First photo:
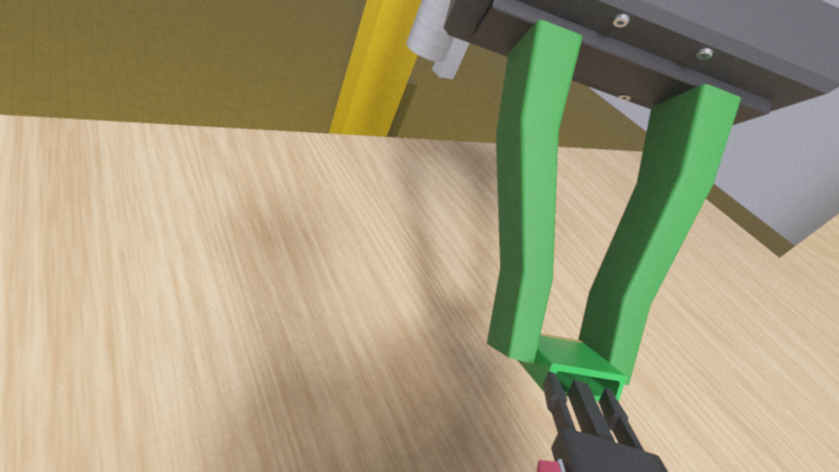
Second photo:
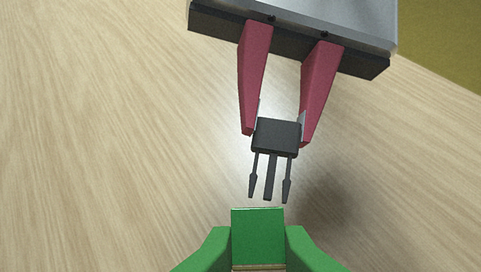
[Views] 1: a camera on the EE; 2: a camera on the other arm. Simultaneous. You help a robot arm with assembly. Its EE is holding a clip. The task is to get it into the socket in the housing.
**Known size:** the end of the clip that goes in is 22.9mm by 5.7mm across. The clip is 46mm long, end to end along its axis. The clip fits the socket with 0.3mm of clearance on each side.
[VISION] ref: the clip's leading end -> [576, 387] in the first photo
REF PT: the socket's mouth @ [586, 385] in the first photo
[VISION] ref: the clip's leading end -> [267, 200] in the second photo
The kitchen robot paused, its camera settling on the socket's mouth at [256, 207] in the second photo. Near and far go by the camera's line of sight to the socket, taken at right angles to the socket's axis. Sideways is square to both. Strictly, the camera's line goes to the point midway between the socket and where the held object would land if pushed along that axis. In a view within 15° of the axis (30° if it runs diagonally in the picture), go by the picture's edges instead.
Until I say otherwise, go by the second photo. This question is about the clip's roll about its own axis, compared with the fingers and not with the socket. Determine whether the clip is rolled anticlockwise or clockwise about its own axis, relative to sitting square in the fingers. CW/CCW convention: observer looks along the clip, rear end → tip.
clockwise

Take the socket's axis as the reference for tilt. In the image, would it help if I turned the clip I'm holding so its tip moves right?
Yes

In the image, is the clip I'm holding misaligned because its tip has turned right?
No

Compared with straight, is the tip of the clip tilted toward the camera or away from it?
The tip is tilted 11.0° toward the camera.

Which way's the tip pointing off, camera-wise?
Toward the camera.

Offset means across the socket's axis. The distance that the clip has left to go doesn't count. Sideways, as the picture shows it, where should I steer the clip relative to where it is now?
Further left

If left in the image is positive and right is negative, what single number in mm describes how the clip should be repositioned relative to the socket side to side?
+5.7 mm

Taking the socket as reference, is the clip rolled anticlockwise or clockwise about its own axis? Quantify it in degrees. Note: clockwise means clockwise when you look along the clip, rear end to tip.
clockwise, 2.4°
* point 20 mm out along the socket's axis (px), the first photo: [624, 420]
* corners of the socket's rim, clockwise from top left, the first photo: [556, 370], [620, 381], [615, 398], [551, 388]
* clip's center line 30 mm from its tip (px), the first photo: [609, 463]
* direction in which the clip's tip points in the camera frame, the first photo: [0.09, -0.28, 0.96]
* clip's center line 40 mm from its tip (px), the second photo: [276, 131]
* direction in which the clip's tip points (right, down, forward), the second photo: [-0.17, 0.92, -0.34]
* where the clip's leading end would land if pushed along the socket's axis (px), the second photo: [267, 207]
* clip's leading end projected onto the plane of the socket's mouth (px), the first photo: [570, 381]

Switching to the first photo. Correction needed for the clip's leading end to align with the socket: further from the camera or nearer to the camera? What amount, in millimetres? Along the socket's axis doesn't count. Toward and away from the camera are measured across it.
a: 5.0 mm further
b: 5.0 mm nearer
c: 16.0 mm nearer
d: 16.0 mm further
a

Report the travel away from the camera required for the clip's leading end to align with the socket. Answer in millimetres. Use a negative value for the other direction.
+5.0
